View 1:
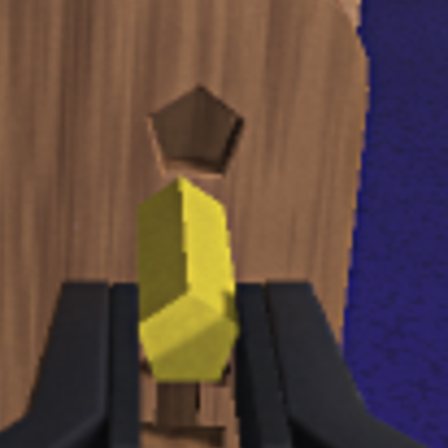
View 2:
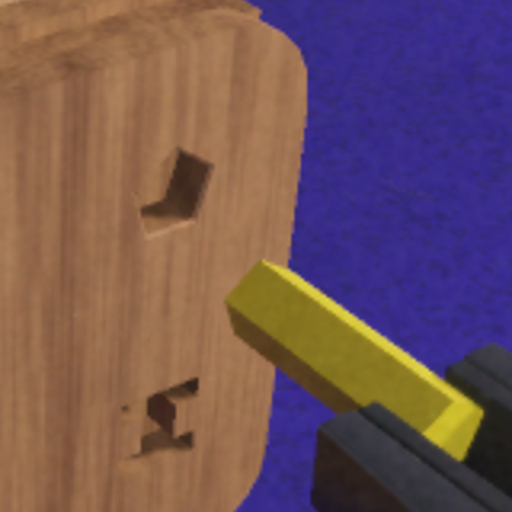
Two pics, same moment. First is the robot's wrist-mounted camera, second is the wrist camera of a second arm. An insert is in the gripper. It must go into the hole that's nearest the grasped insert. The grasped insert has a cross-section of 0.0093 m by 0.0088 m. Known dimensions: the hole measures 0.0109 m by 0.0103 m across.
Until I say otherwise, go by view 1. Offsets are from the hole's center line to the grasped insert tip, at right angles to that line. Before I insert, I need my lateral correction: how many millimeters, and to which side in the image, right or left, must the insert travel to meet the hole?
2.7 mm, right
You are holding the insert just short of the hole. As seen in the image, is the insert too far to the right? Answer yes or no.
No
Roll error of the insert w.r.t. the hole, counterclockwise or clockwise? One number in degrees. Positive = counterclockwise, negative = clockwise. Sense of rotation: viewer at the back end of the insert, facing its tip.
3
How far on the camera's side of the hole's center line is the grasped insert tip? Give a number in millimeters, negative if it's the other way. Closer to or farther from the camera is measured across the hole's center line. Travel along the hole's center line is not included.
-3.0
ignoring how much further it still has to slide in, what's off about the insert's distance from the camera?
it's too far
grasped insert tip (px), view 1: [179, 219]
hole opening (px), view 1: [195, 136]
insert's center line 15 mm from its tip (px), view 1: [183, 276]
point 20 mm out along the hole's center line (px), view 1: [203, 195]
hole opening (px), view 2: [173, 194]
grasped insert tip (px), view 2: [256, 296]
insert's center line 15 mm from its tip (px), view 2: [347, 364]
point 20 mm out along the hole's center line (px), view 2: [283, 270]
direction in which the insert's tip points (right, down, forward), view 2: [-0.50, -0.56, 0.67]
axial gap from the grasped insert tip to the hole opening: 18.6 mm
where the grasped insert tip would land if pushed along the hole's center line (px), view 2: [156, 224]
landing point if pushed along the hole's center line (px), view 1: [175, 162]
